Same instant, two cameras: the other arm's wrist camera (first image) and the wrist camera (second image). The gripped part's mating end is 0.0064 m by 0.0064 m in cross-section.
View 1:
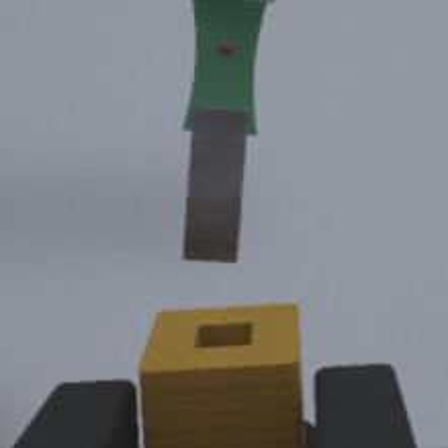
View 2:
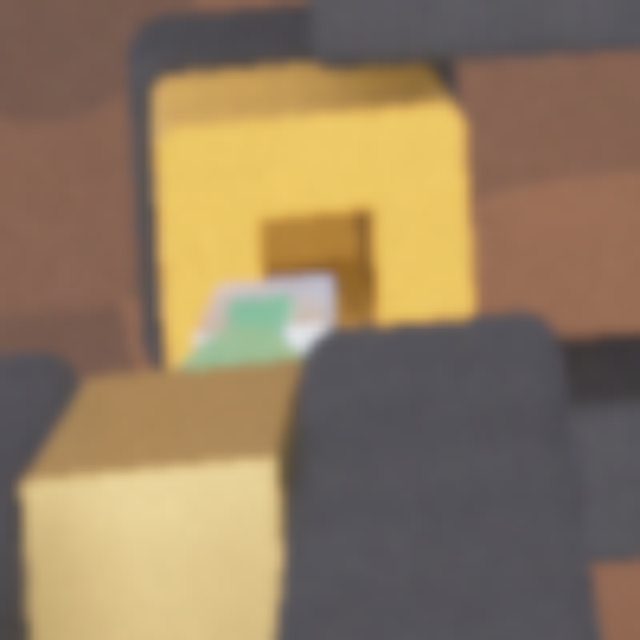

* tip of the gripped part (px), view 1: (211, 255)
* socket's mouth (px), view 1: (223, 335)
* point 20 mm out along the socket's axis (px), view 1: (214, 171)
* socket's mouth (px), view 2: (318, 270)
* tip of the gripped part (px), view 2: (279, 337)
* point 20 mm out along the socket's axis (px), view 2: (345, 366)
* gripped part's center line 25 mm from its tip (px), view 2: (253, 421)
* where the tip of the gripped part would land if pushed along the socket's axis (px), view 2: (271, 295)
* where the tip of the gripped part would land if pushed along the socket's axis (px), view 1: (215, 326)

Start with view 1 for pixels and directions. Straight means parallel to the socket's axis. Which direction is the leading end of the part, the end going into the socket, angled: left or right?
left

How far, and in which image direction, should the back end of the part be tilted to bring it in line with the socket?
7° to the left

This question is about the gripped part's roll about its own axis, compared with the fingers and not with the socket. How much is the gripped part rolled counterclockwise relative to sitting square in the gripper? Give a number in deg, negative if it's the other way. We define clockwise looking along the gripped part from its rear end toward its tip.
1

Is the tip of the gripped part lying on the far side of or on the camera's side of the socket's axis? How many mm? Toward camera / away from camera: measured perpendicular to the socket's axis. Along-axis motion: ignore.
3.0 mm to the far side

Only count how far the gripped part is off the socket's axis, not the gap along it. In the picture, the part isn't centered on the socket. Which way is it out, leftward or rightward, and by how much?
Leftward, 0.9 mm

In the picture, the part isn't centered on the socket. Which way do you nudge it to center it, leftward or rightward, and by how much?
Rightward, 0.9 mm

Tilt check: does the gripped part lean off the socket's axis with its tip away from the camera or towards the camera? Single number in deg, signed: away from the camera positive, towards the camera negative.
-5

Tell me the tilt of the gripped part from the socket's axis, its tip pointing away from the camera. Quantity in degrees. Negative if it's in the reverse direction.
-5

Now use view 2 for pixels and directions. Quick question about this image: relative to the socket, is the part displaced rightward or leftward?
It's displaced leftward.

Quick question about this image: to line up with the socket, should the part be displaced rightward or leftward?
It should be displaced rightward.

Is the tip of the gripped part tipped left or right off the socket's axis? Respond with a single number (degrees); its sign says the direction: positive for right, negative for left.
6

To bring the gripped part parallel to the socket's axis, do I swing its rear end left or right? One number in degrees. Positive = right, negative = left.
6
